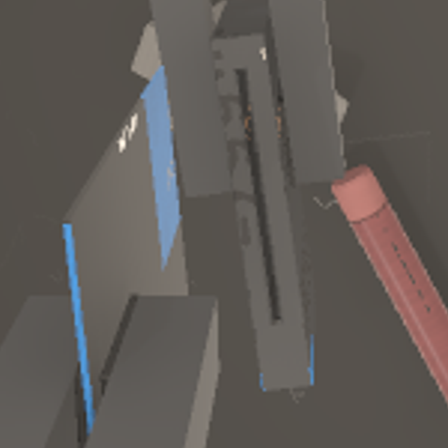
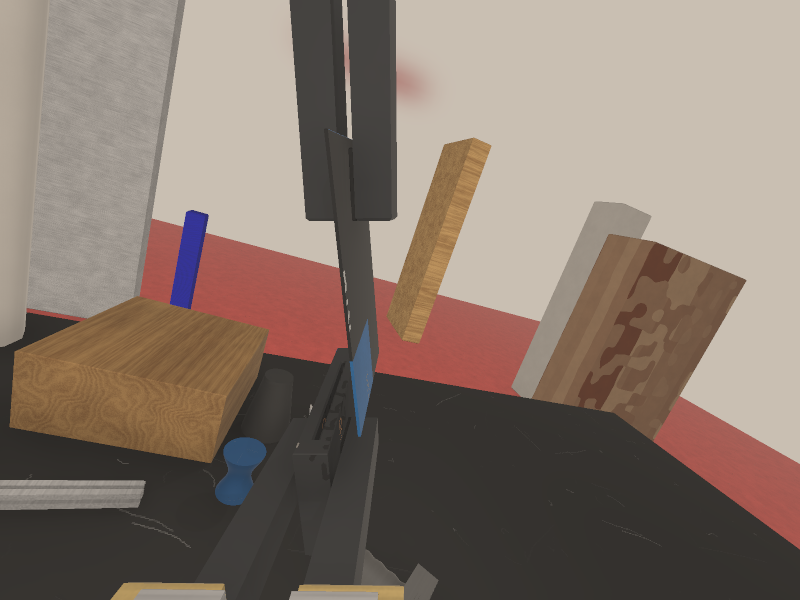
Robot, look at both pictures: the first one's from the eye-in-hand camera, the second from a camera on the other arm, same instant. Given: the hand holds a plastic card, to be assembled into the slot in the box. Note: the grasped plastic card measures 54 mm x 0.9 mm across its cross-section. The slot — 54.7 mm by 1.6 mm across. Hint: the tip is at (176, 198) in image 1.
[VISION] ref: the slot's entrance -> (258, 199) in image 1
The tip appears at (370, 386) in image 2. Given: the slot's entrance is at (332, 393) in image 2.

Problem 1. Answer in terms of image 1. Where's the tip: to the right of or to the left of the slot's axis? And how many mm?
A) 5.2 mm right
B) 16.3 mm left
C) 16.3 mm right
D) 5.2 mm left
B
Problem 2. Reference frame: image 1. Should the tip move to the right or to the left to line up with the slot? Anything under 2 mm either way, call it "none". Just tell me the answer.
Right
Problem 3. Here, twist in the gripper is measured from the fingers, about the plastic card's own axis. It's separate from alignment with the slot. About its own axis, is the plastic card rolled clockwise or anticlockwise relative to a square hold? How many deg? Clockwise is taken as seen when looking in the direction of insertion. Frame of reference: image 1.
Anticlockwise, 5 degrees
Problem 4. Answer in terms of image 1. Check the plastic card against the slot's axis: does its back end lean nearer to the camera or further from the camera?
Nearer
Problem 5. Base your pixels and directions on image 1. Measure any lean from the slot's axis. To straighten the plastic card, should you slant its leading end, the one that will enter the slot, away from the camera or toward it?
toward
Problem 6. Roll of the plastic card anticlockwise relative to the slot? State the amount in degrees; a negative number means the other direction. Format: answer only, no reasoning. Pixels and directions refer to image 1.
-2
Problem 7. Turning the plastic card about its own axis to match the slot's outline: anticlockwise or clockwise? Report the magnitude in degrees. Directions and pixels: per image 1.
Anticlockwise, 2 degrees
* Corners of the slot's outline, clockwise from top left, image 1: (236, 75), (244, 74), (279, 318), (272, 318)
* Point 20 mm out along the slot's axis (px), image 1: (252, 241)
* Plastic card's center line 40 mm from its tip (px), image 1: (147, 279)
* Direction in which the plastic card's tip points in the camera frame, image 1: [-0.01, -0.12, 0.99]
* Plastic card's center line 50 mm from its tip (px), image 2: (358, 257)
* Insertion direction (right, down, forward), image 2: [0.03, 0.96, 0.29]
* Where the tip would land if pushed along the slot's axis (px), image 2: (371, 399)
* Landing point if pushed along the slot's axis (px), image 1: (179, 188)
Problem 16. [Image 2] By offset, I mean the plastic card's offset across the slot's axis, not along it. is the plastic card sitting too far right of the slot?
yes
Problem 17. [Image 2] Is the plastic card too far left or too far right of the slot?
right
